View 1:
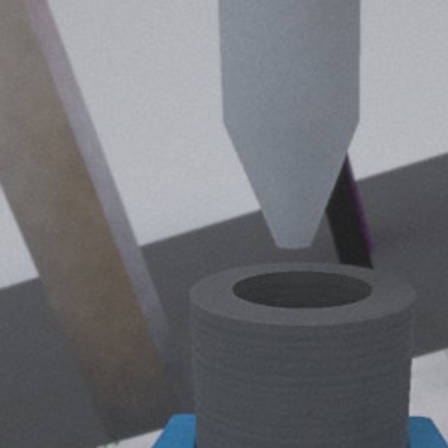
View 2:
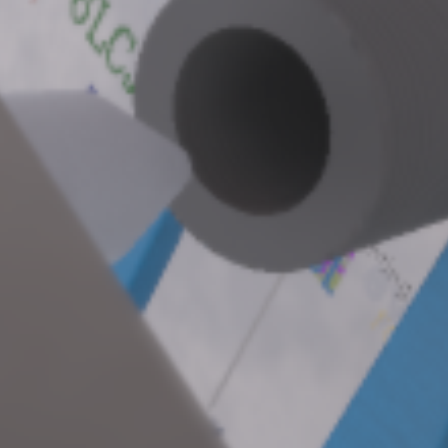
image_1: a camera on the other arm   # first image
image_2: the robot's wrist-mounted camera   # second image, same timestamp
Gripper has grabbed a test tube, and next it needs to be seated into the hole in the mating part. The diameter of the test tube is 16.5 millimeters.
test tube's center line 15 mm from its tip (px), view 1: [291, 120]

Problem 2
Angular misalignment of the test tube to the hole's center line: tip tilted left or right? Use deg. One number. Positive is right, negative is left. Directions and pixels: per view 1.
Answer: 1

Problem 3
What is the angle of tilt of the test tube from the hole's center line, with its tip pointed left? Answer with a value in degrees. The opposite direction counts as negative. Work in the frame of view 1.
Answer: -1
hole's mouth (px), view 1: [302, 288]
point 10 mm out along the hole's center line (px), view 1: [302, 213]
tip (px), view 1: [293, 246]
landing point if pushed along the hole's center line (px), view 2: [217, 156]
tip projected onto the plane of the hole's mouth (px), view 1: [293, 300]
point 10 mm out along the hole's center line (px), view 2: [186, 135]

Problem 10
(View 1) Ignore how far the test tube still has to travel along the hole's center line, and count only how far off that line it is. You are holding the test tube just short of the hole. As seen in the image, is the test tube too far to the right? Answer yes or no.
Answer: No

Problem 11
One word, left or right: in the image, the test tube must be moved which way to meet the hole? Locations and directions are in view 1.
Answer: right
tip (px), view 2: [174, 167]

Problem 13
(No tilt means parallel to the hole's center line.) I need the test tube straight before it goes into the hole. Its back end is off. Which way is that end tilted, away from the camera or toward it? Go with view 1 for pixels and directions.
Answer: Away from the camera.

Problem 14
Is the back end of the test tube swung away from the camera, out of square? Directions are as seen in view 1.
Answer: Yes
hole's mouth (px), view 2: [248, 120]
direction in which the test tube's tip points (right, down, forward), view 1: [0.02, 0.95, 0.32]
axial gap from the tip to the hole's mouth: 7.0 mm

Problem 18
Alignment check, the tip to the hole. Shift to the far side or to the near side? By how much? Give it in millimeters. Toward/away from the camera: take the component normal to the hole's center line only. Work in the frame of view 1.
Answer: 5.6 mm to the far side

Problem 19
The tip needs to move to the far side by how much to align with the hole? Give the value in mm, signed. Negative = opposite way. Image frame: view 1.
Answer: 5.6

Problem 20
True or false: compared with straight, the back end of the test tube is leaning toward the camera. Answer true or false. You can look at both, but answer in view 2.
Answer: true
